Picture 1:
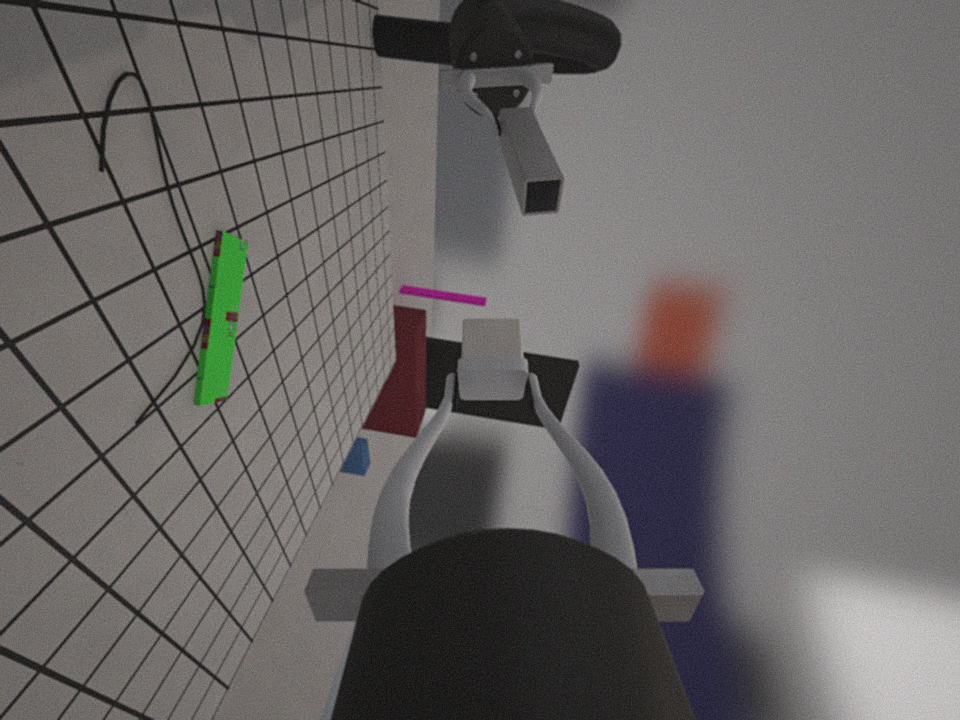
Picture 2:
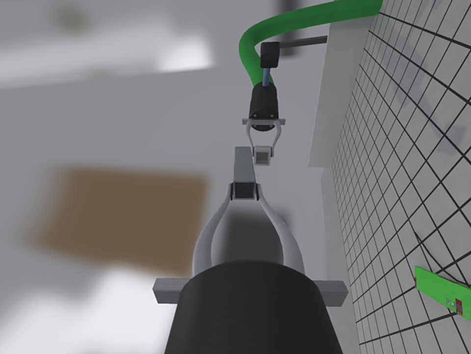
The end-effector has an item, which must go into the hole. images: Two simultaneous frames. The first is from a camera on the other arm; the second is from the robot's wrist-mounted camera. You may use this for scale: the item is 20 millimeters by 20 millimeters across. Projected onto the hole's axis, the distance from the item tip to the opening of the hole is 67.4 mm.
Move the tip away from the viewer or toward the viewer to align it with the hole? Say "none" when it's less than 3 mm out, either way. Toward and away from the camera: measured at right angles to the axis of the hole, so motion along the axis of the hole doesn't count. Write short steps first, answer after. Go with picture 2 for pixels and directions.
Picture 2: tip at (242, 154), hole at (262, 158)
Picture 1: tip at (542, 196), hole at (491, 335)
Let g be the gap along the axis, d the offset away from picture 2's camera, and s the offset to the right in picture 2
s ≈ -28.8 mm
In picture 2 it looks -5.8 mm out along the axis: 0.3 g + 0.94 d + 0.15 s = -5.8
In picture 1 it looks 69.6 mm out along the axis: 0.83 g - 0.56 d - 0.04 s = 69.6
Solving: g = 67.0 mm, d = -23.0 mm
=> Away
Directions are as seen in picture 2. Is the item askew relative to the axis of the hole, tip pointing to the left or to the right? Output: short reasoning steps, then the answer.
Tip at (242, 154)
50 mm back along its center line: (243, 172)
If it were straight, that would be at (238, 167)
The difference has a component of 5.8 px to the right
At about 0.96 px/mm, that's 5.8 / 0.96 = 6.0 mm
Its tail end leans asin(6.0 / 50) = 7° that way, so its tip points to the left
=> Left
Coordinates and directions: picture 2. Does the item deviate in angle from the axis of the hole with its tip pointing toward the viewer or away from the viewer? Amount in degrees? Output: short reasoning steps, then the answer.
If it were straight, the item would be seen about 17° from end-on
It's seen about 22° from end-on
Its tail end leans 22 - 17 = 5° away from the viewer, so its tip points toward the viewer
=> Toward, 5°
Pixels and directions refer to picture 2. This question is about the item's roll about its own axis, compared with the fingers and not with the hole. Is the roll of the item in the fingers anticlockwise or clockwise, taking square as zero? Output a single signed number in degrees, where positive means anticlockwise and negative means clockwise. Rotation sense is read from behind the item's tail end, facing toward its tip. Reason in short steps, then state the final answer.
Across its tip, its midline runs from (234, 154) to (250, 154)
Square in the fingers, that would run from (234, 154) to (250, 154)
So it's rolled about 0°
=> 0
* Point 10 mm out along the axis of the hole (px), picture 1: (490, 318)
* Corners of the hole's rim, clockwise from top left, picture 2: (256, 152), (269, 152), (268, 164), (255, 163)
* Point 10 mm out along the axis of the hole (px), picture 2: (262, 160)
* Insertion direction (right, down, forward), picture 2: [0.13, -0.39, 0.91]
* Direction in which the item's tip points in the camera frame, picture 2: [0.02, -0.49, 0.87]
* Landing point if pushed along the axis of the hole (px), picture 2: (246, 142)
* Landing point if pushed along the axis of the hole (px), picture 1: (555, 300)
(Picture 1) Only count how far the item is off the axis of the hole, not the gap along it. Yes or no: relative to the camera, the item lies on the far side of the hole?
No
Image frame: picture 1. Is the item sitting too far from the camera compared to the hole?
No
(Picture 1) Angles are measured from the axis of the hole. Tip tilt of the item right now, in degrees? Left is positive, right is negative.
-7°
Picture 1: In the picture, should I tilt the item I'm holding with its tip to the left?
Yes
